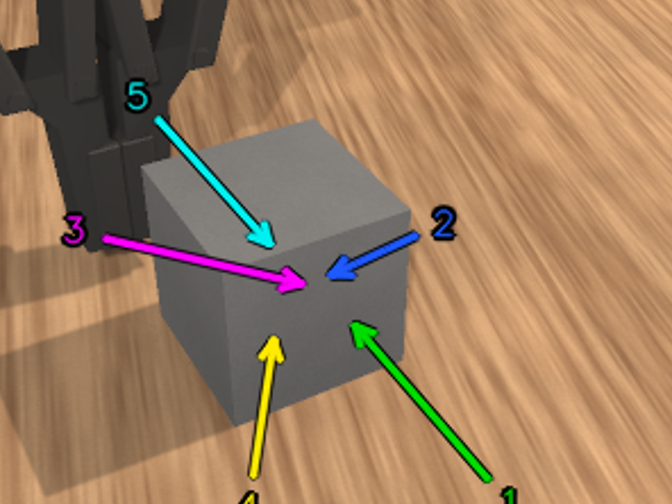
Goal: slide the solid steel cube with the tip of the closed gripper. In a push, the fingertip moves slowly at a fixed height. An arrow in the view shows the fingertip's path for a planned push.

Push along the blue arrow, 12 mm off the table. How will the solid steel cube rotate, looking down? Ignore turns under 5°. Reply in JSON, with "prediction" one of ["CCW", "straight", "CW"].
{"prediction": "straight"}
